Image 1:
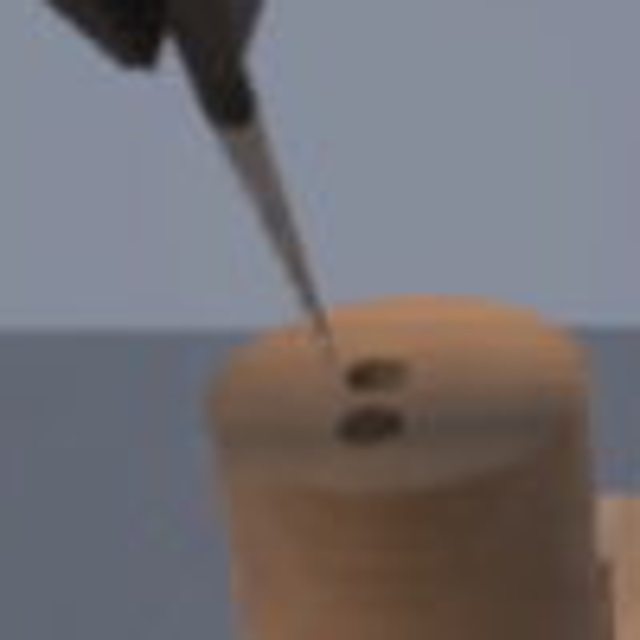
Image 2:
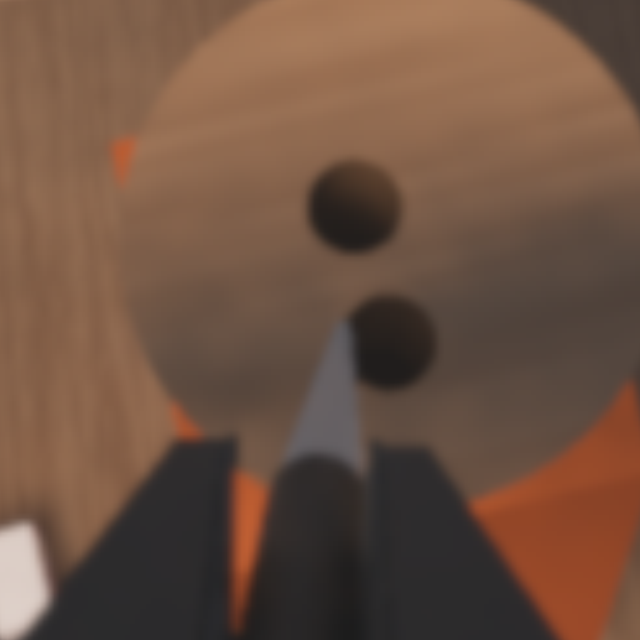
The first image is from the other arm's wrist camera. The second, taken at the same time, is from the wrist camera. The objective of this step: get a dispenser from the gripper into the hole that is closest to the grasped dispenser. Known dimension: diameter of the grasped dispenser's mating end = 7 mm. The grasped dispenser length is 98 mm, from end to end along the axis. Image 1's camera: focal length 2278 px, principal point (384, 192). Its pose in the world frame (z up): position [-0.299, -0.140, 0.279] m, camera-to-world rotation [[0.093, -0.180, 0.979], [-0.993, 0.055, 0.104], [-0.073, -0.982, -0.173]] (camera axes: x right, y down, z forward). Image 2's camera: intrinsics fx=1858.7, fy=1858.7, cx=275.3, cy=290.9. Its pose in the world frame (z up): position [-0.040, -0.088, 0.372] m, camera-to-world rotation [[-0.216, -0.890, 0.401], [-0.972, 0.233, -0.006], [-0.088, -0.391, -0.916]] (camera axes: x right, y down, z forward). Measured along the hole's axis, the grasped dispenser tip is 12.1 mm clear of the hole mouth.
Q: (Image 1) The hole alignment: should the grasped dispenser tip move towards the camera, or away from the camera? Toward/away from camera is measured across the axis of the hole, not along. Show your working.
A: Tip at (330, 353), hole at (369, 425)
Gap along the axis ≈ 12.1 mm
Pushed straight in, it lands at (338, 422)
Its miss has a component of 6.6 px away from the camera
Scale that way ≈ 3.37 px/mm
Offset = 6.6 / 3.37 = 2.0 mm
So: Towards
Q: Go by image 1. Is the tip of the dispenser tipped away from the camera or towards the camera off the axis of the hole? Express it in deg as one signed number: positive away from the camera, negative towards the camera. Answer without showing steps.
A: 19
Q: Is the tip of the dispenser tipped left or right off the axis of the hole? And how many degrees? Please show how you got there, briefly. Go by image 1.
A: Tip at (330, 353)
50 mm back along its center line: (236, 120)
If it were straight, that would be at (293, 45)
The difference has a component of 63.8 px left
At about 7.24 px/mm, that's 63.8 / 7.24 = 8.8 mm
Its back end leans asin(8.8 / 50) = 10° that way, so its tip points right
So: 10 degrees right
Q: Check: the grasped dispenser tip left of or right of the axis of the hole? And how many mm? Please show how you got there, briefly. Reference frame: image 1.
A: Tip at (330, 353), hole at (369, 425)
Gap along the axis ≈ 12.1 mm
Pushed straight in, it lands at (338, 422)
Its miss has a component of 30.3 px left
Scale that way ≈ 6.56 px/mm
Offset = 30.3 / 6.56 = 4.6 mm
So: 4.6 mm left
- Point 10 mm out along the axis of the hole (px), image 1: (363, 368)
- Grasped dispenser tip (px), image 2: (342, 327)
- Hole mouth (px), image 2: (388, 342)
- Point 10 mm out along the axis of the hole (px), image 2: (391, 331)
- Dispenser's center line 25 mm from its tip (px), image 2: (332, 397)
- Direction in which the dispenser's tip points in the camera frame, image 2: [0.07, -0.23, 0.97]
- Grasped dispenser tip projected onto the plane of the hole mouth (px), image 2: (341, 341)
